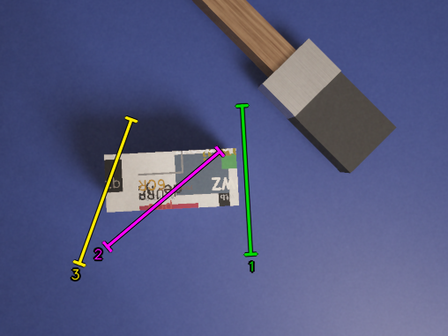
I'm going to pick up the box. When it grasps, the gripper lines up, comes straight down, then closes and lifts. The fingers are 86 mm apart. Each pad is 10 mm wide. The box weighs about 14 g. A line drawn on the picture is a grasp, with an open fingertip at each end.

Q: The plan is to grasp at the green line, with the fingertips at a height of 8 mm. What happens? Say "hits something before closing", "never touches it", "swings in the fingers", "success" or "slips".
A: never touches it
